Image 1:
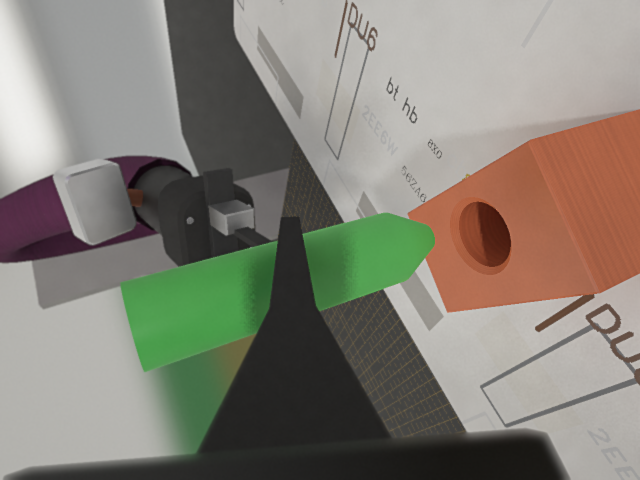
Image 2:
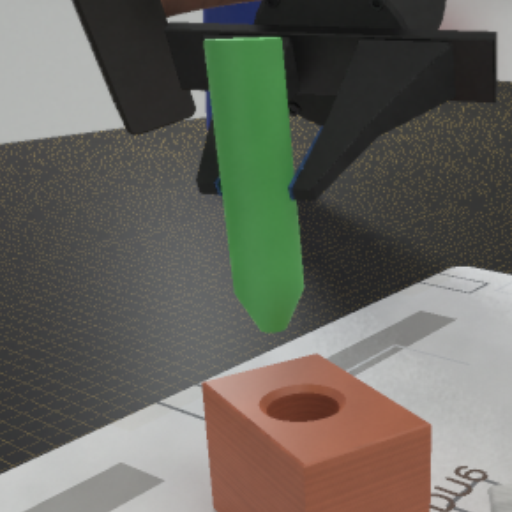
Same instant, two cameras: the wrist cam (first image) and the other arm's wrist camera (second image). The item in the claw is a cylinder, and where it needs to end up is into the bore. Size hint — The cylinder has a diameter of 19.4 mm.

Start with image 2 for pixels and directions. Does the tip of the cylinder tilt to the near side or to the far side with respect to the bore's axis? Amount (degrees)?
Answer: near side, 1°

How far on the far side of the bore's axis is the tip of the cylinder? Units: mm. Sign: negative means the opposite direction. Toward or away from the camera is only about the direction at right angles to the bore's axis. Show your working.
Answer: Image 2: tip at (273, 328), bore at (302, 402)
Image 1: tip at (425, 236), bore at (478, 236)
Let g be the gap along the axis, d the offset away from image 2's camera, and s the offset to the right in image 2
s ≈ -7.3 mm
In image 2 it looks 21.5 mm out along the axis: 0.9 g + 0.43 d + 0.01 s = 21.5
In image 1 it looks 12.9 mm out along the axis: 0.76 g - 0.58 d + 0.3 s = 12.9
Solving: g = 22.4 mm, d = 3.3 mm
So: +3.3

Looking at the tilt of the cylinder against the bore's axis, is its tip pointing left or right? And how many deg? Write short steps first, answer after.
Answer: Tip at (273, 328)
50 mm back along its center line: (254, 150)
If it were straight, that would be at (263, 150)
The difference has a component of 8.7 px left
At about 3.87 px/mm, that's 8.7 / 3.87 = 2.2 mm
Its tail end leans asin(2.2 / 50) = 3° that way, so its tip points right
So: right, 3°
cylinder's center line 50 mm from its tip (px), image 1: (257, 288)
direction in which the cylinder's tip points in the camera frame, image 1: [0.89, -0.24, 0.39]
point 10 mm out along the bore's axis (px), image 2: (301, 371)
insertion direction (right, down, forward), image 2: [-0.02, 0.92, 0.38]
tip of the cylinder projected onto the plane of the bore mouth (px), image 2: (277, 398)
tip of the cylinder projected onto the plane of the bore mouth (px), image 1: (485, 216)

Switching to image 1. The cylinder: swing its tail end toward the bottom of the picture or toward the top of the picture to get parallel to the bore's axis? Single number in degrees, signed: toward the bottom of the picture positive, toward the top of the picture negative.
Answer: +2

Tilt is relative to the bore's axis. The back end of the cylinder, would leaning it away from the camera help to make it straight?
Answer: Yes
